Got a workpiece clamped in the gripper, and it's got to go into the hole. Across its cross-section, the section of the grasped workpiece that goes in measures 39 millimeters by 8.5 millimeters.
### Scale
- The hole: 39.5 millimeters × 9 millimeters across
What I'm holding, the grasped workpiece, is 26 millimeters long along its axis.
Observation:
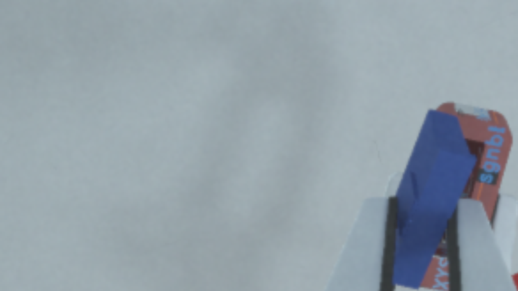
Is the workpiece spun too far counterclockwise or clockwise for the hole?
Clockwise
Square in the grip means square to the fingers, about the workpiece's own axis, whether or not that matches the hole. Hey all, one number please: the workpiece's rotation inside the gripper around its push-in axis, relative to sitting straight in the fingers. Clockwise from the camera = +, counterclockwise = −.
19°
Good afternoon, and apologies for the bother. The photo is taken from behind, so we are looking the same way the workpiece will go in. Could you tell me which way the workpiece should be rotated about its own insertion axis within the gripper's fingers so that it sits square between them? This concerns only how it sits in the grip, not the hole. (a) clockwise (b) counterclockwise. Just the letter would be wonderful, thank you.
b
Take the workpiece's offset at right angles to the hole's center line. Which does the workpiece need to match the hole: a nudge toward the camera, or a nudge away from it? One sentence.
It needs a nudge away from the camera.
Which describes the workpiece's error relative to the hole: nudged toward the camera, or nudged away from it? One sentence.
It's nudged toward the camera.
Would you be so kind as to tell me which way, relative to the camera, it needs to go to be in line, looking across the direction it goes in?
Away from the camera
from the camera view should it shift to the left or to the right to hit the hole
to the right
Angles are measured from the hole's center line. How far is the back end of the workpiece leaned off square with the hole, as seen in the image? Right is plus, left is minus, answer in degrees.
6°
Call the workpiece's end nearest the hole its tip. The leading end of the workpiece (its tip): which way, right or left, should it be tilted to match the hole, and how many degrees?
Right, 6°
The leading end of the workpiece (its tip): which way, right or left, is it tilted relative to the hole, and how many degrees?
Left, 6°
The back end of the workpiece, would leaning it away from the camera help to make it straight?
No
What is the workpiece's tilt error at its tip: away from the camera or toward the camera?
The tip is off by 9° toward the camera.
